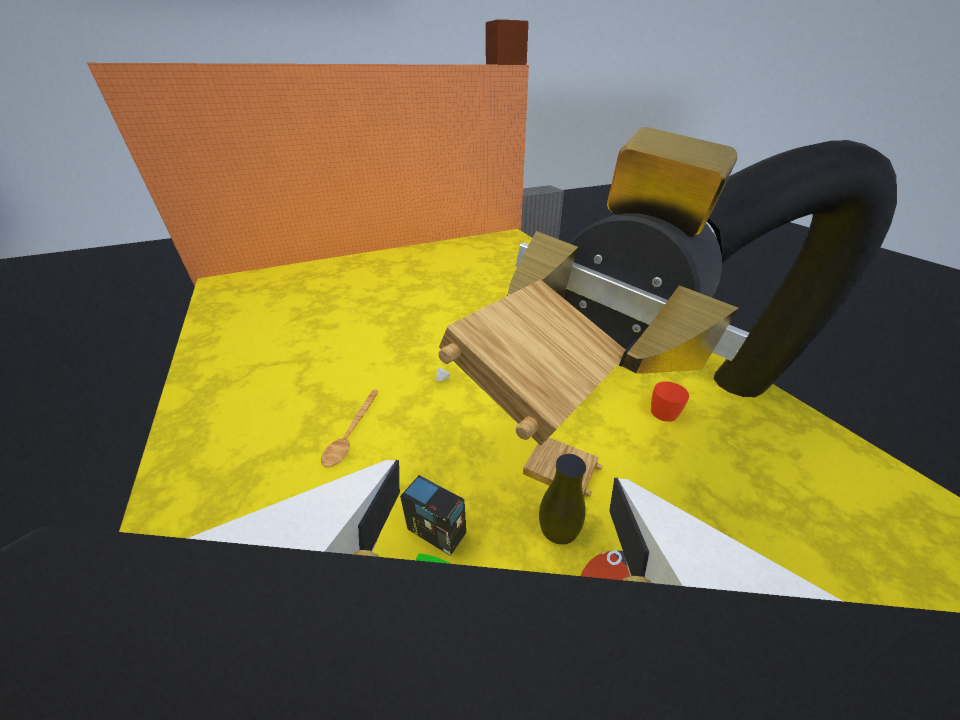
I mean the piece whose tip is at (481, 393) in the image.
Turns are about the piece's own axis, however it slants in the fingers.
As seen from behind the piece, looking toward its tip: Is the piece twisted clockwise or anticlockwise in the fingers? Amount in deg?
16.4° anticlockwise
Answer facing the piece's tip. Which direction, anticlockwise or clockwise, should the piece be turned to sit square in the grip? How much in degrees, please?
16.4° anticlockwise
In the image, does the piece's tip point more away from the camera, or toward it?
toward
